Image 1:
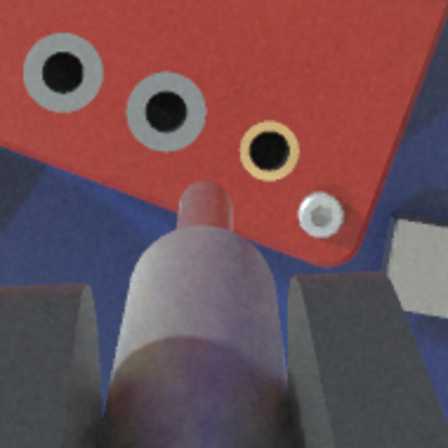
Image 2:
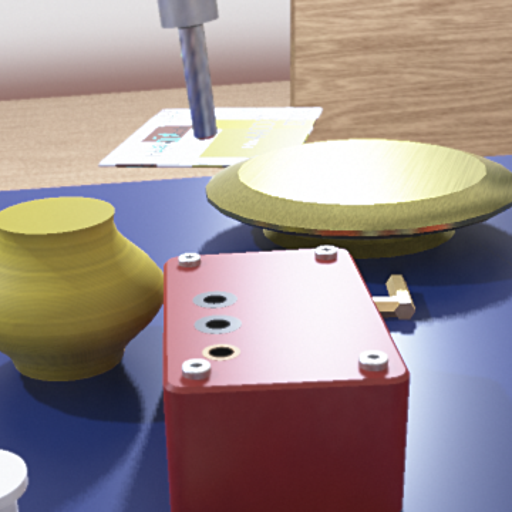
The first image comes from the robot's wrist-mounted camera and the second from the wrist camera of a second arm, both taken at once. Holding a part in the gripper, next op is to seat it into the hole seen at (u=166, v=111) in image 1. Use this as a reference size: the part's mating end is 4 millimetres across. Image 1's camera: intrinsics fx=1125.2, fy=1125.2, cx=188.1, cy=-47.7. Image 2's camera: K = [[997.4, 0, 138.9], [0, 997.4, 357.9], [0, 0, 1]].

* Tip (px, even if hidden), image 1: (205, 204)
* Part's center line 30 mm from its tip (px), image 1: (199, 392)
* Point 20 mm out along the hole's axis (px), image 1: (163, 142)
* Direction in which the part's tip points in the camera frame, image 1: [0.03, -0.09, 1.00]
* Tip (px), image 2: (206, 138)
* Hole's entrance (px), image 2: (217, 324)
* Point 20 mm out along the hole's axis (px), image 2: (214, 216)
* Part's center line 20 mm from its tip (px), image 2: (188, 8)
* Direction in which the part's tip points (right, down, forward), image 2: [0.17, 0.89, 0.42]
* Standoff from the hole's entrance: 34.4 mm
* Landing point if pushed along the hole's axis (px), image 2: (213, 333)
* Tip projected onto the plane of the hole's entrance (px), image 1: (198, 133)

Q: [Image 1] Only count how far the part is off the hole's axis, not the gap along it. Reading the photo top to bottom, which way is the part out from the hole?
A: Toward the bottom

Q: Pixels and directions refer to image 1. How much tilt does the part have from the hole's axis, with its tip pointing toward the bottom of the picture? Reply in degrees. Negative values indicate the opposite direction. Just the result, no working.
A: -5

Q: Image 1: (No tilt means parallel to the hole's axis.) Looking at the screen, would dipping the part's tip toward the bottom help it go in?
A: Yes

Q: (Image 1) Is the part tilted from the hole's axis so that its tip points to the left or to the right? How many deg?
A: Right, 2 degrees

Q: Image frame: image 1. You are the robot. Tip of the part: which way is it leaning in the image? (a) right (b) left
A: a

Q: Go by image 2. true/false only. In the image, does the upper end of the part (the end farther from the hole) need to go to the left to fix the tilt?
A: false

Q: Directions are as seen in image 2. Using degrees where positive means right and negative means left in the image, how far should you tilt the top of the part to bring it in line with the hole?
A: 6°
